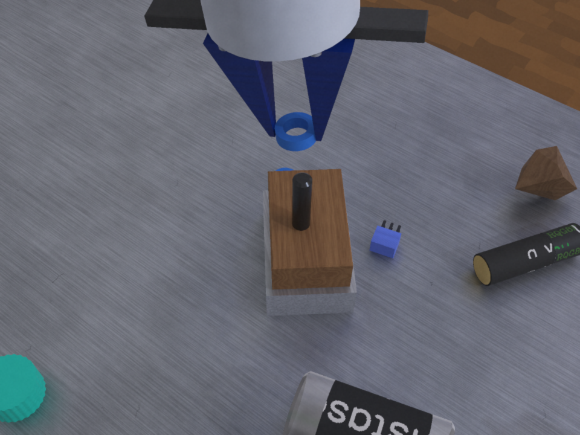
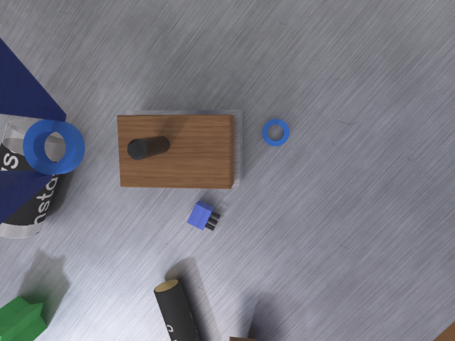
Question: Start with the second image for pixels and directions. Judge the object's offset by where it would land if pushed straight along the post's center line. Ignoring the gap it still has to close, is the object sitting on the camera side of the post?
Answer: No
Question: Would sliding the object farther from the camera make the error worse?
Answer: Yes
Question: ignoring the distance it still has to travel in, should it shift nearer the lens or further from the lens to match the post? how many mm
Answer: nearer the lens, 10.6 mm
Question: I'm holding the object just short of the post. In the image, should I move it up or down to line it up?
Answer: down
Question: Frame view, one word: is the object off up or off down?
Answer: up
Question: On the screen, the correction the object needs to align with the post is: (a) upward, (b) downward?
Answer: (b) downward
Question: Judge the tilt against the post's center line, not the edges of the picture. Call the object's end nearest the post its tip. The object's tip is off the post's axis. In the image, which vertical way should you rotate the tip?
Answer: Up
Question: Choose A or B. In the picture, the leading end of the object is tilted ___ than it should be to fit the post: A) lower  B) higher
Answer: A
